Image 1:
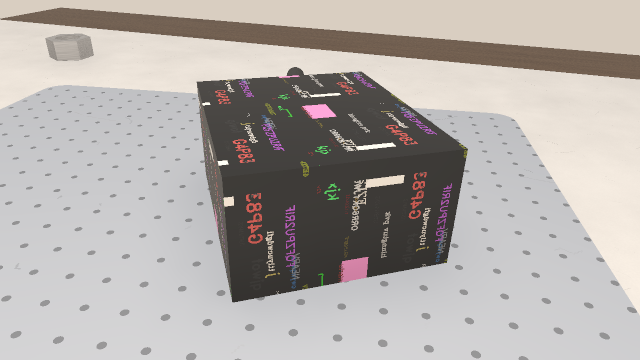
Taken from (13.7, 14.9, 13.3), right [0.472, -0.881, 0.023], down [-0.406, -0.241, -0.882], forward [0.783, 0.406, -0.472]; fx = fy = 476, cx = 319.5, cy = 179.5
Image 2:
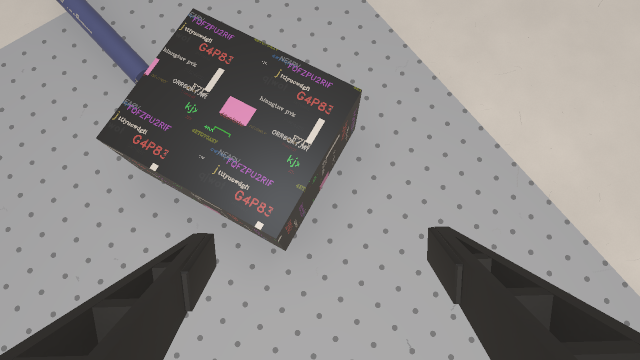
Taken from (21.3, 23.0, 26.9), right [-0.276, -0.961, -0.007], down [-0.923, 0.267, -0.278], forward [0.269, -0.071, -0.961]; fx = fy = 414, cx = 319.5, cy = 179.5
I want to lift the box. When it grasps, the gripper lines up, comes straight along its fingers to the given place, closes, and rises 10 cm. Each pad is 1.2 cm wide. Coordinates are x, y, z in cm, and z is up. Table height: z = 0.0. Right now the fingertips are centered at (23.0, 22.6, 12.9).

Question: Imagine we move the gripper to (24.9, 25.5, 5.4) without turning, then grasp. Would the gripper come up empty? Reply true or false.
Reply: true

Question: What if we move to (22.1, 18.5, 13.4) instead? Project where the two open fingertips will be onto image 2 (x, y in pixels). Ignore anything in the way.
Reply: (340, 238) and (558, 232)

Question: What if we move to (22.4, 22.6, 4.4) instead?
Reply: (258, 279) and (392, 275)

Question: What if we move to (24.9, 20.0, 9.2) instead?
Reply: (285, 201) and (447, 196)

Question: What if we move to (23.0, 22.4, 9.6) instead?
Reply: (241, 256) and (413, 252)

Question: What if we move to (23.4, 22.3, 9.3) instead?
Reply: (243, 247) and (411, 242)

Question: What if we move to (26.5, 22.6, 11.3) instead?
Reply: (207, 169) and (386, 164)

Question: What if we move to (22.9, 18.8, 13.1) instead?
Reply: (324, 220) and (536, 214)

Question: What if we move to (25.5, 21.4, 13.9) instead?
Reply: (227, 161) and (441, 155)
